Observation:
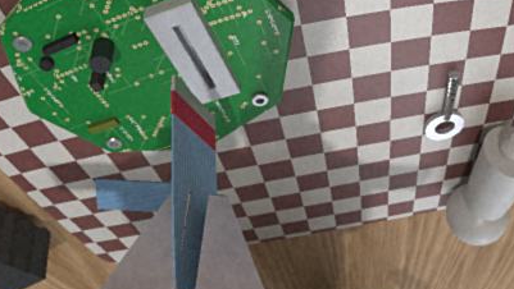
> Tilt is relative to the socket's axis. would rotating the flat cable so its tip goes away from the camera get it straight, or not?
yes

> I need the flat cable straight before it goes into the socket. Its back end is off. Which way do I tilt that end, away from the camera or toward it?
Toward the camera.

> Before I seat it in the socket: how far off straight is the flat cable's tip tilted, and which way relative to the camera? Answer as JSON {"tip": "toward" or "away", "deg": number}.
{"tip": "toward", "deg": 12}

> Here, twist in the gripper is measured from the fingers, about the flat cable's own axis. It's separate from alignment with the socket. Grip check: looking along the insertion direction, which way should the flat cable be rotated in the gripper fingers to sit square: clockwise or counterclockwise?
Clockwise

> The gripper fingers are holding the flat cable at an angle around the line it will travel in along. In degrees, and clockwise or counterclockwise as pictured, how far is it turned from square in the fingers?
20 degrees, counterclockwise

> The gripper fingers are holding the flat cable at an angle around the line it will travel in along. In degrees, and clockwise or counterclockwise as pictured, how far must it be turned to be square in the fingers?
20 degrees, clockwise
